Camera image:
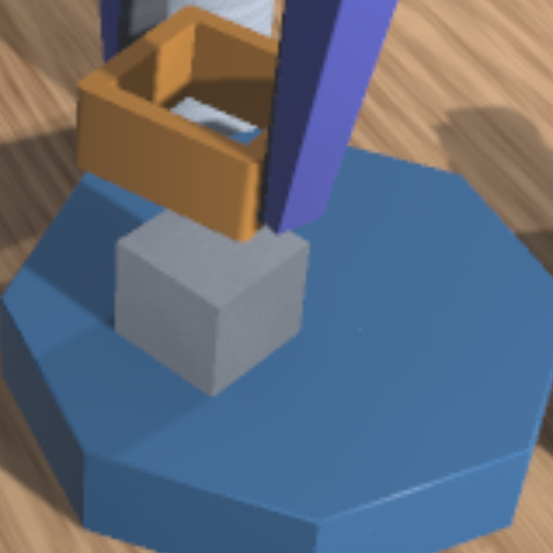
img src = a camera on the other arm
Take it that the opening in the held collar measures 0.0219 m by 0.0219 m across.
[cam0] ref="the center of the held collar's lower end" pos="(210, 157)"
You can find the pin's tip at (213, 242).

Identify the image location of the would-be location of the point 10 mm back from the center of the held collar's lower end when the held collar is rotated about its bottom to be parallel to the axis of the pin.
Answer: (214, 101)
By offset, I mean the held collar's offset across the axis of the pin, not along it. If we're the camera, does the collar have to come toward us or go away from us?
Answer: away from us
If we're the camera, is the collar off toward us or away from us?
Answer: toward us
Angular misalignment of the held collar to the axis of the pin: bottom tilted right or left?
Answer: left
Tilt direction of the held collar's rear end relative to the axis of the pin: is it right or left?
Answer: right
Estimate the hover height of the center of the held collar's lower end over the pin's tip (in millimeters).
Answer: 22 mm
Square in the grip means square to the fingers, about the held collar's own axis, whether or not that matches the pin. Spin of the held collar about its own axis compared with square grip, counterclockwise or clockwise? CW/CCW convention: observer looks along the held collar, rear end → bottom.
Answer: counterclockwise
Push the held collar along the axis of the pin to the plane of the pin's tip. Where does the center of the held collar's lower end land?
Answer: (203, 273)
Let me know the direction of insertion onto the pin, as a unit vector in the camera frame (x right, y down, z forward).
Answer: [-0.07, 0.75, 0.66]
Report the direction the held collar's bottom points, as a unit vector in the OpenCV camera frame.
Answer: [-0.12, 0.77, 0.62]
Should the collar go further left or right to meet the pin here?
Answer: right
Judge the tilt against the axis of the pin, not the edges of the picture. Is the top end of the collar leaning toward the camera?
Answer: No
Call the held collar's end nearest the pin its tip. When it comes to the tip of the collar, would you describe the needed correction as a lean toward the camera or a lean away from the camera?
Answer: Away
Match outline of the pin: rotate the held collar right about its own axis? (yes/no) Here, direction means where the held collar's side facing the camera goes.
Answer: no
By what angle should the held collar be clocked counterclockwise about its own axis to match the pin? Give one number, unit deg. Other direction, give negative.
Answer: -10
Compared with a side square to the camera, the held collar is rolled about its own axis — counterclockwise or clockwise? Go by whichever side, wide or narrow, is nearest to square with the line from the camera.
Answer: clockwise
